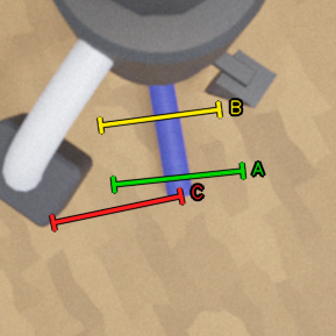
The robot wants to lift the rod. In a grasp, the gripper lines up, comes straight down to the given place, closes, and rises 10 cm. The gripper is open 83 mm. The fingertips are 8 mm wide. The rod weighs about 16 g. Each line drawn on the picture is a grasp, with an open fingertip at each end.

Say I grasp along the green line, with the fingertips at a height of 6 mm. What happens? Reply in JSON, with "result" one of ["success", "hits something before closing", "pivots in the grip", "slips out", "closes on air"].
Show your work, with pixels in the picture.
Open fingertips: (113, 184) and (242, 170)
Way in: clear.
The fingers overlap it by 11 mm from their tips.
Width at the pads: 17 mm
Once gripped, the pads press on it head-on.
Weight: about 16 g
Center of mass: (169, 132), 29 mm horizontally from the middle of where it's gripped
The pads can hold that.
Answer: {"result": "success"}
